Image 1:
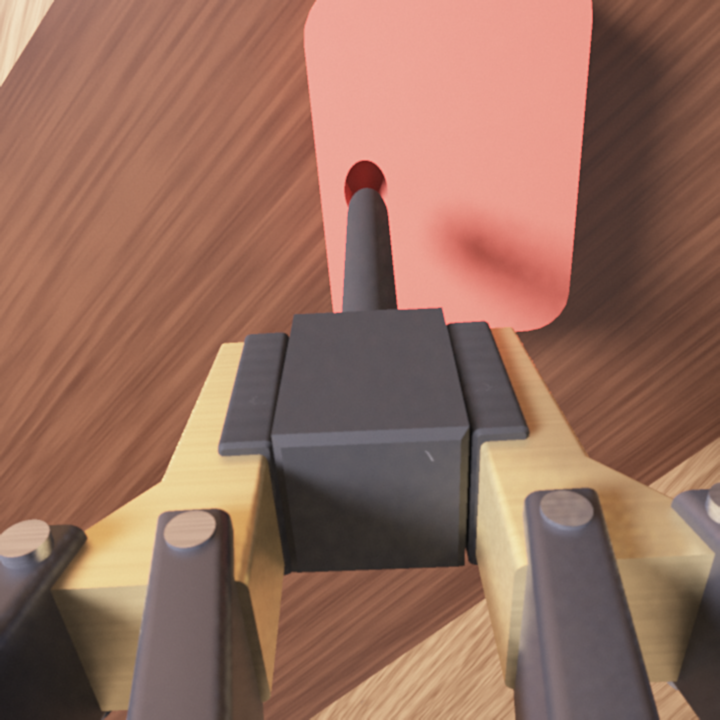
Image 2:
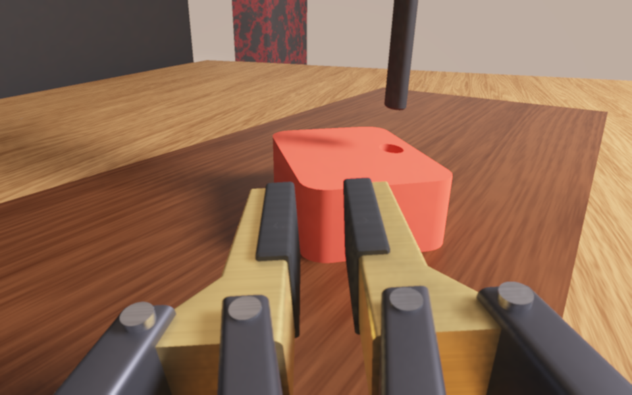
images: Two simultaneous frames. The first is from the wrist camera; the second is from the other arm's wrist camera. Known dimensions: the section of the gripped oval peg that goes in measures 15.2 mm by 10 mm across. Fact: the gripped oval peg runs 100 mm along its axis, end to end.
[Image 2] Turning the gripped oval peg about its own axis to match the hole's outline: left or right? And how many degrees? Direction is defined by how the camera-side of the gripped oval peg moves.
Right, 1.3°
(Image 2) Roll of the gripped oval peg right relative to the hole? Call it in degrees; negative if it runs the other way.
-1.3
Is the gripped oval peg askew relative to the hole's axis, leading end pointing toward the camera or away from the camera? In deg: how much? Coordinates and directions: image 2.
Toward, 0.6°
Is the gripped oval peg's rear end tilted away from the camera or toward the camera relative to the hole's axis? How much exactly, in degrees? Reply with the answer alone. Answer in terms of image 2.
Away, 0.6°
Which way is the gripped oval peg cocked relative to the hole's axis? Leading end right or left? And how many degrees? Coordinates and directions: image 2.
Left, 1.1°
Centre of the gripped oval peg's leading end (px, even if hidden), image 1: (367, 218)
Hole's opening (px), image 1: (366, 191)
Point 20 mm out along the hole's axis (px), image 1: (368, 216)
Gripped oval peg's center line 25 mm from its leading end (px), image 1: (368, 258)
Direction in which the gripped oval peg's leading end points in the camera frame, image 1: [0.00, -0.51, 0.86]
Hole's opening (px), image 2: (391, 148)
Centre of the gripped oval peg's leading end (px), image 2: (394, 107)
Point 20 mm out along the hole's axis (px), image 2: (394, 109)
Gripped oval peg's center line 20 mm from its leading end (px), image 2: (399, 65)
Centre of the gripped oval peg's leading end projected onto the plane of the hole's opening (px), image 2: (391, 148)
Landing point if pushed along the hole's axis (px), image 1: (365, 191)
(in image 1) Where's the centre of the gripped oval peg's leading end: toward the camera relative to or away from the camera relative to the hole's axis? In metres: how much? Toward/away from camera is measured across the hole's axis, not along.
0.000 m
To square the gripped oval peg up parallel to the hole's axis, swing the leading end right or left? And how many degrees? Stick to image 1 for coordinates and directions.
Left, 1.2°
